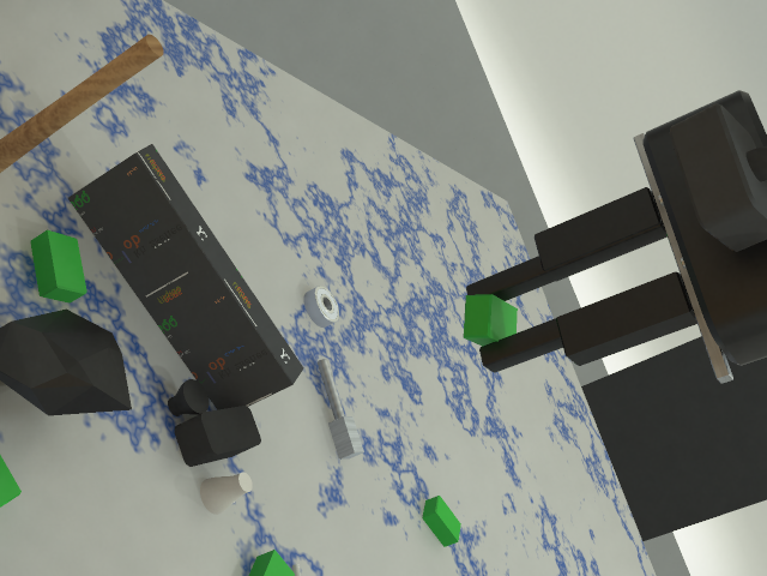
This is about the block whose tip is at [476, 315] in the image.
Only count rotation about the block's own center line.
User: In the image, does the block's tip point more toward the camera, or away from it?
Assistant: toward
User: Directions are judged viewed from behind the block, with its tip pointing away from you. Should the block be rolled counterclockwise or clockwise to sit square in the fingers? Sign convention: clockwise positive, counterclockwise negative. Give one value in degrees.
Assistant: 19
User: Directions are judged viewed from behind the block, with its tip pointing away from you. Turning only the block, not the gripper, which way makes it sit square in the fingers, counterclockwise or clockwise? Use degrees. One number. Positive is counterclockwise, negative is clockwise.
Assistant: -19
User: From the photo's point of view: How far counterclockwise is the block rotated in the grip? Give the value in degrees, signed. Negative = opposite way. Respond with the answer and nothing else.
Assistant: -19
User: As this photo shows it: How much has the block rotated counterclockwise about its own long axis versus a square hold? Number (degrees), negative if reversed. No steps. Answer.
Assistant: -19
